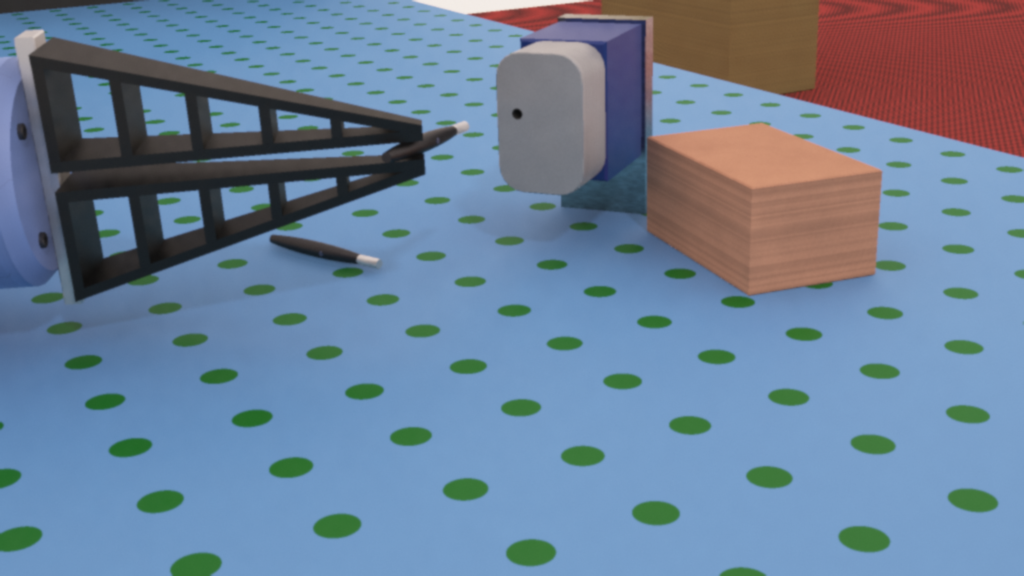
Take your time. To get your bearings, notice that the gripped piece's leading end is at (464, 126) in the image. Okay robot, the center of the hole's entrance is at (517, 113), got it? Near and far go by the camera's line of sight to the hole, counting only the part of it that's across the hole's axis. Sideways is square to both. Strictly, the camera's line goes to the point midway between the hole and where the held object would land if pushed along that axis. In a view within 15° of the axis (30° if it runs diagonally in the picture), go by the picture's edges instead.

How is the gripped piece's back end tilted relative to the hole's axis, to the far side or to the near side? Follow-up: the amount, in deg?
1.4° to the near side
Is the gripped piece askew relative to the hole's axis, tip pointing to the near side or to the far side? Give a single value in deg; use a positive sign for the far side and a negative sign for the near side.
1.4
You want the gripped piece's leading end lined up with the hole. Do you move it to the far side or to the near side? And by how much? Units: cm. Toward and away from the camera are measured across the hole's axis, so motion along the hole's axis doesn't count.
0.9 cm to the near side
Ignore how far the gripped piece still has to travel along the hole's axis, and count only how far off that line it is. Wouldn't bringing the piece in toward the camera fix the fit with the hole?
Yes
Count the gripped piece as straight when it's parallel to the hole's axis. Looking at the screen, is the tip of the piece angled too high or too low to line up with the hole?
Too low
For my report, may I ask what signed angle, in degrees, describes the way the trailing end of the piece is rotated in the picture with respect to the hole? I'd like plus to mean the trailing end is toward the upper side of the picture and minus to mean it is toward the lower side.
+2.6°
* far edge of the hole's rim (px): (512, 116)
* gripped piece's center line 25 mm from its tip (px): (431, 139)
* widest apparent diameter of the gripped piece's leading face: 11 px
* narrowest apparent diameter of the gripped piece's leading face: 9 px
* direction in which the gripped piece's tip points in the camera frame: [0.39, -0.28, 0.87]
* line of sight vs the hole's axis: 26.3°
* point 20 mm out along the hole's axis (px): (494, 126)
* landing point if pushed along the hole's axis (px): (490, 112)
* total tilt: 3.0°
